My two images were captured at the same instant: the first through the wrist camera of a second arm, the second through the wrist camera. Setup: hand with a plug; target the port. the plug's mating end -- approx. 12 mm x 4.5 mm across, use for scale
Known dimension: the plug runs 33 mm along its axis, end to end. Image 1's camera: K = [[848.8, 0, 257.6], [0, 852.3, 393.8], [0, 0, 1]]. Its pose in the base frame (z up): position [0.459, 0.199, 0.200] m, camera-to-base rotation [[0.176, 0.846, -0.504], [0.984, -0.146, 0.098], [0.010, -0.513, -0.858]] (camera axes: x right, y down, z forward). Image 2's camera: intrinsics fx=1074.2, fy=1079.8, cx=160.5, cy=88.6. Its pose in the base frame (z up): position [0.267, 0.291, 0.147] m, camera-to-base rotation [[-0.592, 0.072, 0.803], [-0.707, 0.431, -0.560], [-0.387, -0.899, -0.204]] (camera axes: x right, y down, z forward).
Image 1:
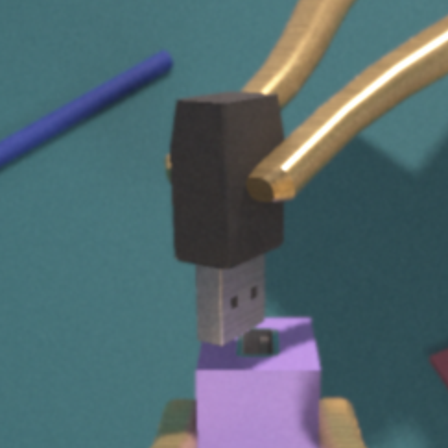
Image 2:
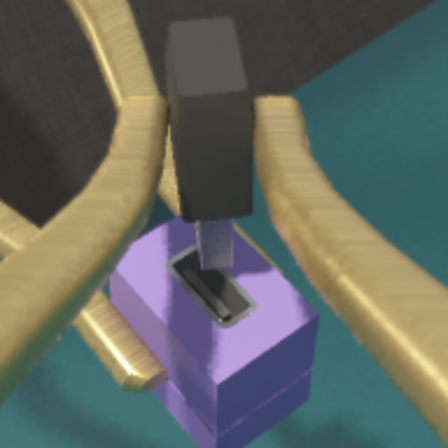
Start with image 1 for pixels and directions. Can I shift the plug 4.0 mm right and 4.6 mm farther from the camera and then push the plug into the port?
No. Swing the plug's rear end 2° farther from the camera, pivoting on its leading end. Roll it 31° counterclockwise, as seen from its rear end. Then make that move, and guide it straight in.
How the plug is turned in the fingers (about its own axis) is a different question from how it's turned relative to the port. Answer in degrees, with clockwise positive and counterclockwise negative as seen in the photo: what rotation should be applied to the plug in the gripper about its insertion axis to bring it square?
+7°
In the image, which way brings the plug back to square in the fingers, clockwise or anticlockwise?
clockwise
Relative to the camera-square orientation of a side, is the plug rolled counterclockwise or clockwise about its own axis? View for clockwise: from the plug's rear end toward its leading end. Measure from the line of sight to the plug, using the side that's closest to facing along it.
Clockwise
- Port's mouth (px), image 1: x=258, y=342
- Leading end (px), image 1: x=231, y=331
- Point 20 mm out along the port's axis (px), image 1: x=258, y=213
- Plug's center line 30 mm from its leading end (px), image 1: x=228, y=123
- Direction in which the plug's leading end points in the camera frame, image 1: [0.00, 0.91, 0.42]
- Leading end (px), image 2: x=212, y=235
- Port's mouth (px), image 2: x=210, y=285
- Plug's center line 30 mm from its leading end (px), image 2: x=207, y=76
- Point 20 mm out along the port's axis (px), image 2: x=211, y=191
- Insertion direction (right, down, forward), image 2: [0.03, 0.72, 0.69]
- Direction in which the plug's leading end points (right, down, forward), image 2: [0.05, 0.74, 0.67]
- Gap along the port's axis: 3.2 mm
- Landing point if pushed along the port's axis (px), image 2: x=212, y=250
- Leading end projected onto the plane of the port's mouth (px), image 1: x=232, y=351
